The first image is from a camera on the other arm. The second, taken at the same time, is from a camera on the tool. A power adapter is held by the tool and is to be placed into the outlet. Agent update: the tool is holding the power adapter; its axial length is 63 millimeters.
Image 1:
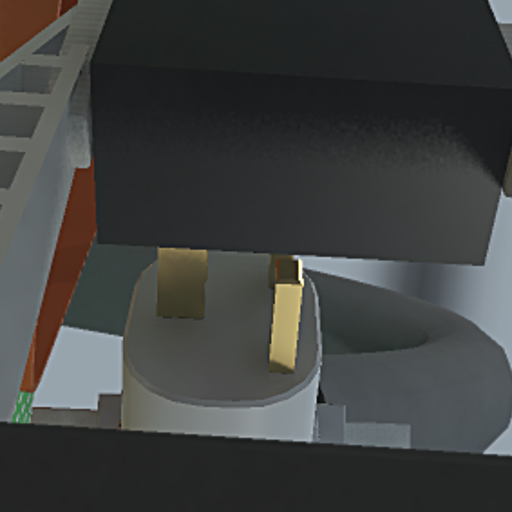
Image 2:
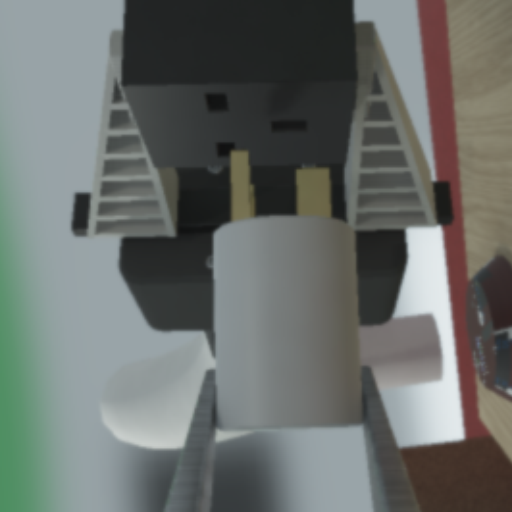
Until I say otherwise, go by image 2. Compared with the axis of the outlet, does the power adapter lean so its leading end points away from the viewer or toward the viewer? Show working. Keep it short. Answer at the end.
If it were straight, the power adapter would be seen about 62° from end-on
It's seen about 69° from end-on
Its rear end leans 69 - 62 = 7° away from the viewer, so its leading end points toward the viewer
So: Toward
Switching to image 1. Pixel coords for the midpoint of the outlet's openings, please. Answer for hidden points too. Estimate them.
(267, 168)
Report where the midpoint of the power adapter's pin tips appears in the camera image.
(230, 226)
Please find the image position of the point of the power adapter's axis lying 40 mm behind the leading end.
(218, 413)
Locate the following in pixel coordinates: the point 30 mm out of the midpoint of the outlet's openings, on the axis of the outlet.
(257, 308)
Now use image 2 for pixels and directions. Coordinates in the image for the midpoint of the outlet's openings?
(260, 127)
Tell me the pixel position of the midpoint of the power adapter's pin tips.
(282, 170)
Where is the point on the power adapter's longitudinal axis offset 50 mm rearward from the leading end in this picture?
(288, 372)
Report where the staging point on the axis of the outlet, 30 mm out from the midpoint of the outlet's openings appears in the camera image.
(261, 238)
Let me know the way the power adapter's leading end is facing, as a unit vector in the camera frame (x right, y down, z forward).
[-0.03, -0.99, 0.13]
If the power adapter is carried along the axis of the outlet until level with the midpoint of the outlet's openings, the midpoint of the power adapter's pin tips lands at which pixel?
(281, 125)
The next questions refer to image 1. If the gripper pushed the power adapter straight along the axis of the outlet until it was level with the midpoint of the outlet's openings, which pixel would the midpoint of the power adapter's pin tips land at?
(233, 165)
